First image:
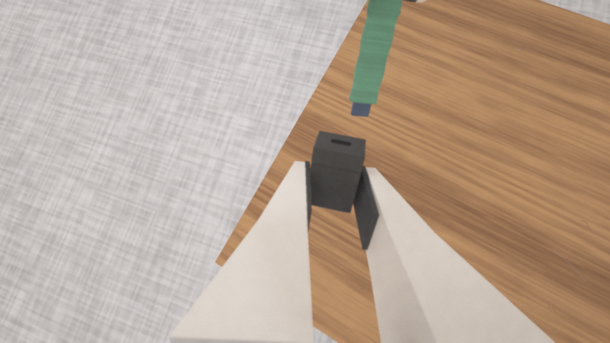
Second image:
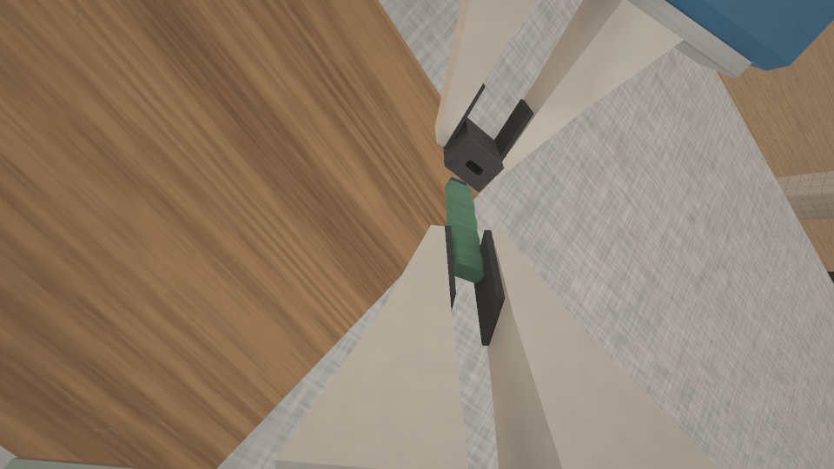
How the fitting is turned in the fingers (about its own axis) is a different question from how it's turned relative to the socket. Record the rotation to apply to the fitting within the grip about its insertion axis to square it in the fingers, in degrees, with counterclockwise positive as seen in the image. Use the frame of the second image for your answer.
+16.9°
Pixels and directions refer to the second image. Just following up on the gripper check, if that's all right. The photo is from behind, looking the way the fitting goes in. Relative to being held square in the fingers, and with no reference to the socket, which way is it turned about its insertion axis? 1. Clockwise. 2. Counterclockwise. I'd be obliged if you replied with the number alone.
1
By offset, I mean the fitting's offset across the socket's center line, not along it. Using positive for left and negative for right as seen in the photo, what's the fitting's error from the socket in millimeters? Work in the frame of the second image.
+6.1 mm
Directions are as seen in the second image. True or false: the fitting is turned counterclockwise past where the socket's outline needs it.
True
